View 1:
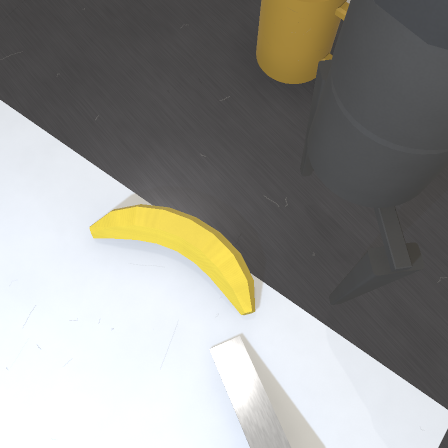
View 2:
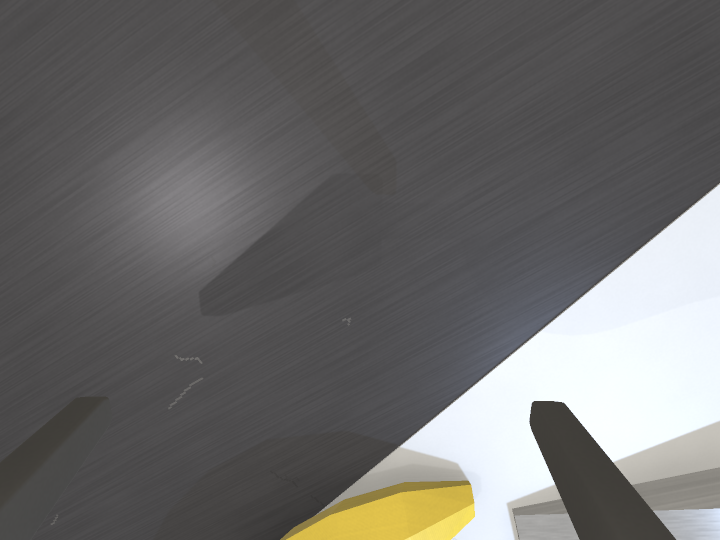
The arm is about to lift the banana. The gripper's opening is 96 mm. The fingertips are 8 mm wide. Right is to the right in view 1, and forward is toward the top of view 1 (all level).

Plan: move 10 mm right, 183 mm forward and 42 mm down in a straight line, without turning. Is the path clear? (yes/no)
no
